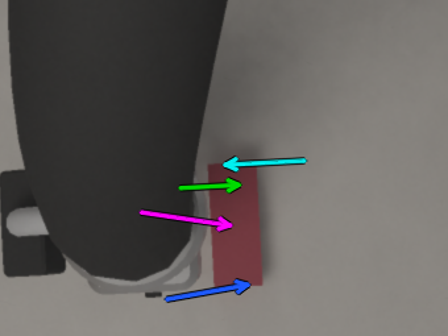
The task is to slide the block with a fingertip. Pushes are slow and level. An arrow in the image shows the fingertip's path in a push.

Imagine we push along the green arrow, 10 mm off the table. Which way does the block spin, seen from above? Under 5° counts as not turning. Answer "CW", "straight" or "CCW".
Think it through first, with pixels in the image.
The push goes from (180, 188) to (238, 184).
In the image, it goes mostly right.
The center of mass is at (235, 224).
The push's line passes above the center of mass.
Pushing right, above the center of mass, turns it clockwise.
Answer: CW
